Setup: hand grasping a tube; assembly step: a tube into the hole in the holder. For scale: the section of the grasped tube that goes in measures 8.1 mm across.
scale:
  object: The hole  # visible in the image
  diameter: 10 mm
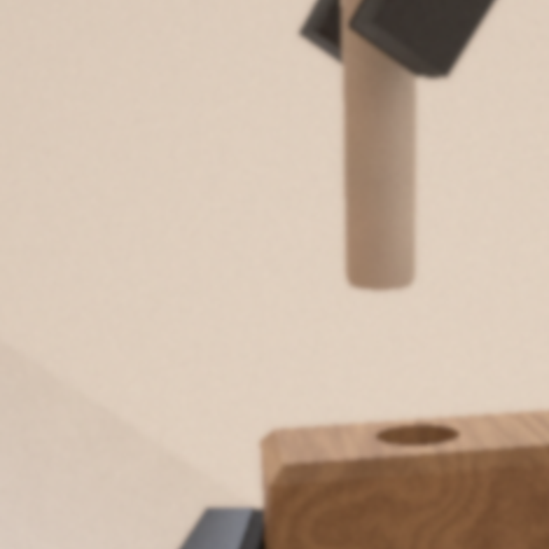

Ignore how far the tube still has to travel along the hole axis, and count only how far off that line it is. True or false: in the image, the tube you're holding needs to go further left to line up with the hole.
False
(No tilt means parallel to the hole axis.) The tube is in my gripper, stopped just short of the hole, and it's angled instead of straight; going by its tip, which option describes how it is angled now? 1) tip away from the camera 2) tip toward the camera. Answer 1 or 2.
1
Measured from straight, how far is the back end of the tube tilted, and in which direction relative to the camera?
4°, toward the camera
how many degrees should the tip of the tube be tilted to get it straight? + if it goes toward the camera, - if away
+4°
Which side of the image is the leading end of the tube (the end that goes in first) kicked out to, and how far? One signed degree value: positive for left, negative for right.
2°
